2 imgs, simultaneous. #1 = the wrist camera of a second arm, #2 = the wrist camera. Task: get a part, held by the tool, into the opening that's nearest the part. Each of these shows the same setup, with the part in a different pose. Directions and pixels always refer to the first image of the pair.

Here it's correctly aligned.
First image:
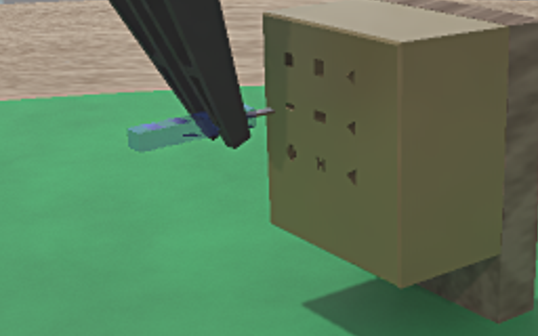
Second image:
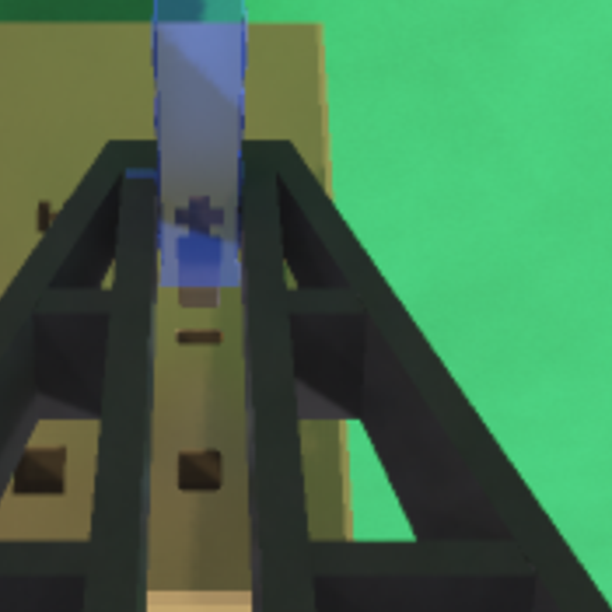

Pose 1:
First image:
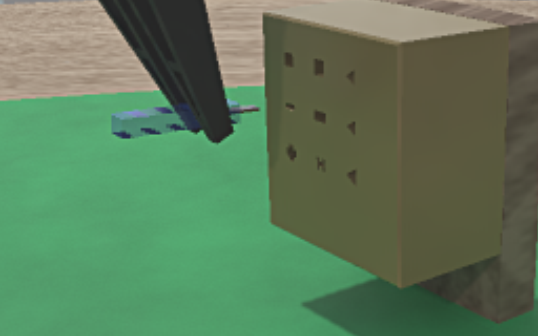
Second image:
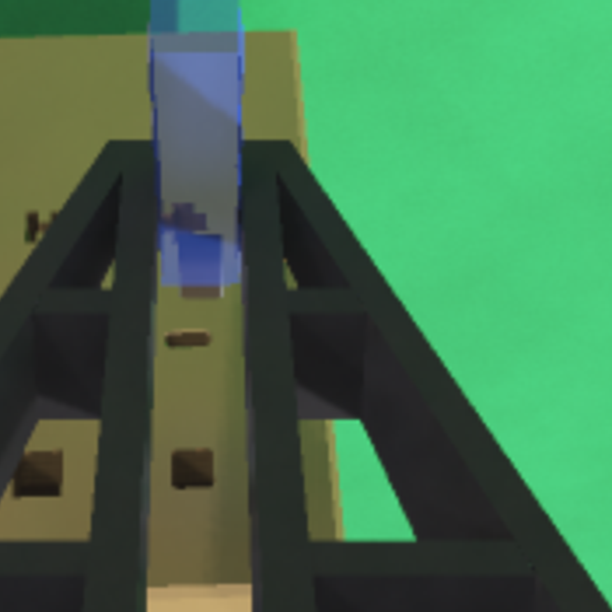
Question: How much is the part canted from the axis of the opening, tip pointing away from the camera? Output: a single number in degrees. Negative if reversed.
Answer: 2.1
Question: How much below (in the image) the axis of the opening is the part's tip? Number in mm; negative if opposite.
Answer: -1
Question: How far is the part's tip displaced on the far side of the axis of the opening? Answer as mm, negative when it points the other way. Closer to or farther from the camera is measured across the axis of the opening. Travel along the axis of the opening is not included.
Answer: 1
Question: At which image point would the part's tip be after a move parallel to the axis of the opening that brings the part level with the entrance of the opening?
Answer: (287, 101)
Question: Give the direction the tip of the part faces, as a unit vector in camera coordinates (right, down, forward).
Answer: [0.74, -0.20, 0.64]
